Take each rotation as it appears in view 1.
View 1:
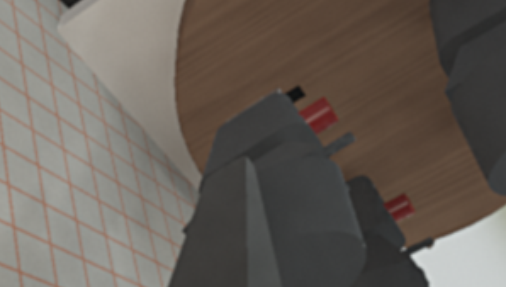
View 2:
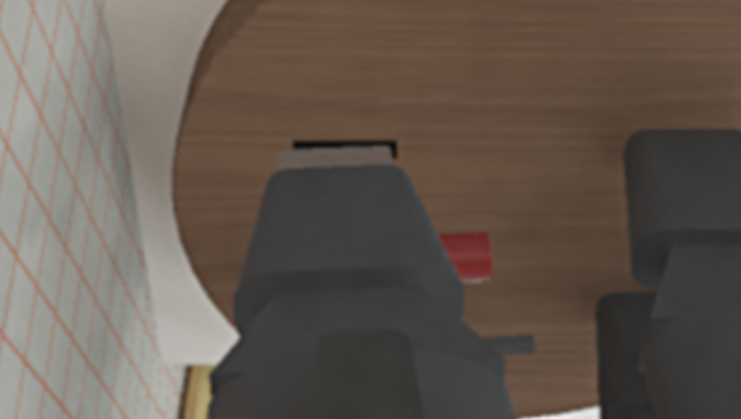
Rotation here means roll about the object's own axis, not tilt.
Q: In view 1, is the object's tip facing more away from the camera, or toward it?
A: Away
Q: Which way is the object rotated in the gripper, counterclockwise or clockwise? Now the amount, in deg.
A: 0°
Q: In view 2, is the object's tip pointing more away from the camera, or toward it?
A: Away
